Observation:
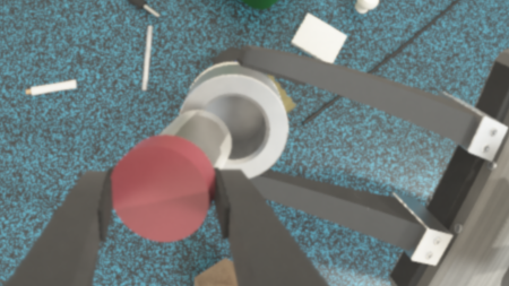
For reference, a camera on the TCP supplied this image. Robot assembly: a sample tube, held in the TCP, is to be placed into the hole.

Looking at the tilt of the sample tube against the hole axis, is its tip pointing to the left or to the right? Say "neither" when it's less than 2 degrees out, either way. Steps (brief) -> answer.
Tip at (199,140)
30 mm back along its center line: (176,170)
If it were straight, that would be at (192,172)
The difference has a component of 15.6 px to the left
At about 3.49 px/mm, that's 15.6 / 3.49 = 4.5 mm
Its back end leans asin(4.5 / 30) = 9° that way, so its tip points to the right
So: right

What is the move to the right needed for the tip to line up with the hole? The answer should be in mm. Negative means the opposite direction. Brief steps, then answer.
Tip at (199,140), hole at (232,129)
Gap along the axis ≈ 4.0 mm
Pushed straight in, it lands at (200,137)
Its miss has a component of 31.0 px to the left
Scale that way ≈ 2.9 px/mm
Offset = 31.0 / 2.9 = 10.7 mm
So: 10.7

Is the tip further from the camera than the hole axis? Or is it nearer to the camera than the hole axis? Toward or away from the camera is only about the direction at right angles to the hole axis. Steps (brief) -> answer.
Tip at (199,140), hole at (232,129)
Gap along the axis ≈ 4.0 mm
Pushed straight in, it lands at (200,137)
Its miss has a component of 12.4 px further from the camera
Scale that way ≈ 2.77 px/mm
Offset = 12.4 / 2.77 = 4.5 mm
So: further

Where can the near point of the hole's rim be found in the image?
(237,97)
